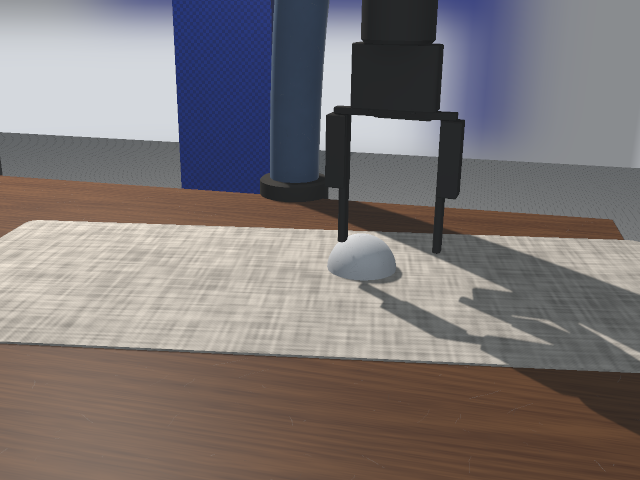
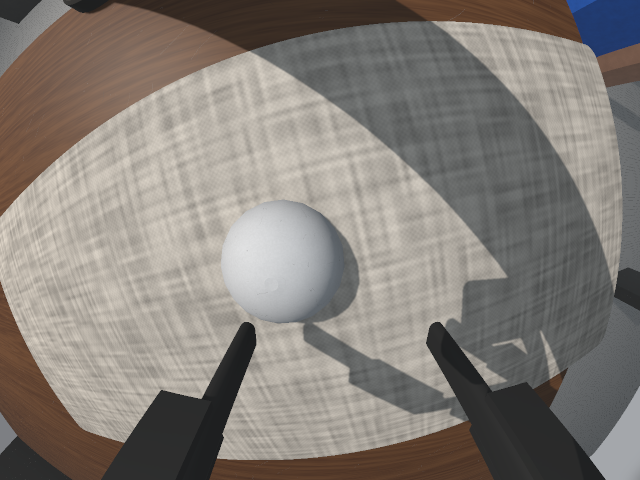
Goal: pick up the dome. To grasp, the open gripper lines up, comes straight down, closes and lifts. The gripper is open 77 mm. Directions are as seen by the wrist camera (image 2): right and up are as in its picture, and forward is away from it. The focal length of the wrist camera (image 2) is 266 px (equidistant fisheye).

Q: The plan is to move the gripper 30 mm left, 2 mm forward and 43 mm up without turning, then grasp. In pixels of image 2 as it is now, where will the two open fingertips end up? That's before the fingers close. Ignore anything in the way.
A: (192, 237) and (364, 240)

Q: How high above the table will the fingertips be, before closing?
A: 22 mm

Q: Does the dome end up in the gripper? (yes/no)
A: no

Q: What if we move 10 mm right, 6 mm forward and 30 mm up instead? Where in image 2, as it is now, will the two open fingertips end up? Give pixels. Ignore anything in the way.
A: (279, 268) and (446, 269)

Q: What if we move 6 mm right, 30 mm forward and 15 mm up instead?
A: (278, 290) and (418, 290)

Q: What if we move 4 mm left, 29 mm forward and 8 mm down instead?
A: (261, 330) and (400, 331)

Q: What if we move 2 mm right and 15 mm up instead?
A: (259, 302) and (434, 302)
